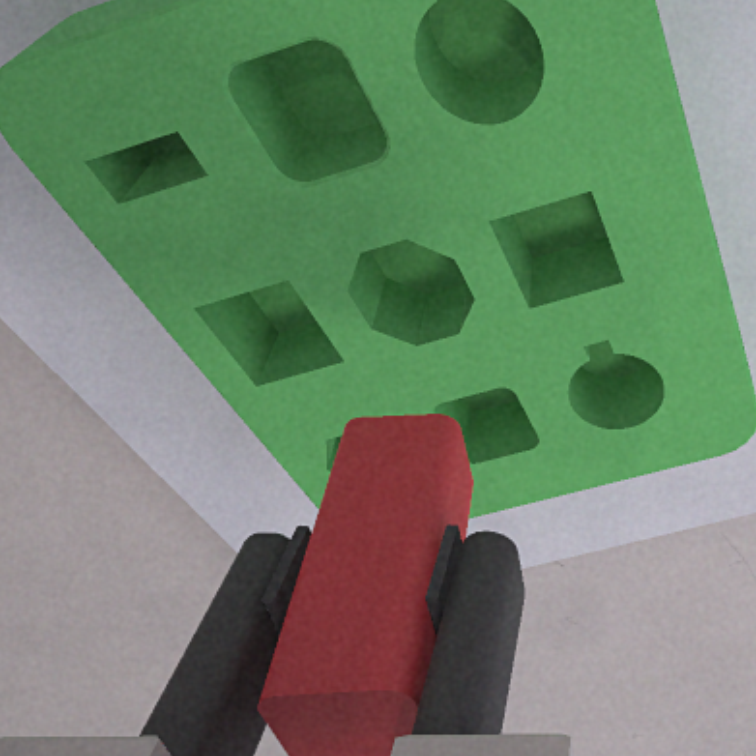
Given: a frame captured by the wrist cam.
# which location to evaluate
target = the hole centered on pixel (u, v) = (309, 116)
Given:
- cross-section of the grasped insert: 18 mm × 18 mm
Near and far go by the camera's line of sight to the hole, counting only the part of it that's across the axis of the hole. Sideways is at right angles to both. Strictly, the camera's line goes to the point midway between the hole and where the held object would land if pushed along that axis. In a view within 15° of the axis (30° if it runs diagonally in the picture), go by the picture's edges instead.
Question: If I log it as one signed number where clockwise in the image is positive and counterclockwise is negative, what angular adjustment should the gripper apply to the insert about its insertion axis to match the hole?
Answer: -14.9°

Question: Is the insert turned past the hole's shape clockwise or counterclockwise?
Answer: clockwise

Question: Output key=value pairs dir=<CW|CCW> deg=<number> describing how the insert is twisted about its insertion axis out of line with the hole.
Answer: dir=CW deg=14.9

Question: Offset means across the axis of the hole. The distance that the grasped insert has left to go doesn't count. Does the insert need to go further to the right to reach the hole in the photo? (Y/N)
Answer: N

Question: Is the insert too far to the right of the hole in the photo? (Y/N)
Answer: Y

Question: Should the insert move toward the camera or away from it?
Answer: toward

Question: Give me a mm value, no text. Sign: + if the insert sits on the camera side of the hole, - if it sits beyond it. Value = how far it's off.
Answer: -26.0

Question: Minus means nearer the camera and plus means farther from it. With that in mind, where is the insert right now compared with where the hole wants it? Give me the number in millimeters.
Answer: +26.0 mm
